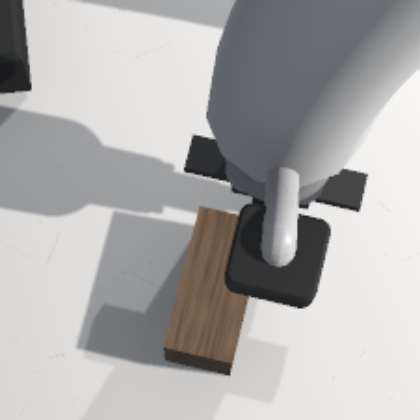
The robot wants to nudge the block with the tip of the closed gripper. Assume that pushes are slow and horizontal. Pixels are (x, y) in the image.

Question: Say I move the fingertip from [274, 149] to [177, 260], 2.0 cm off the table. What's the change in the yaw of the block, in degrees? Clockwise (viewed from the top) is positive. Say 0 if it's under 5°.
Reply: -21
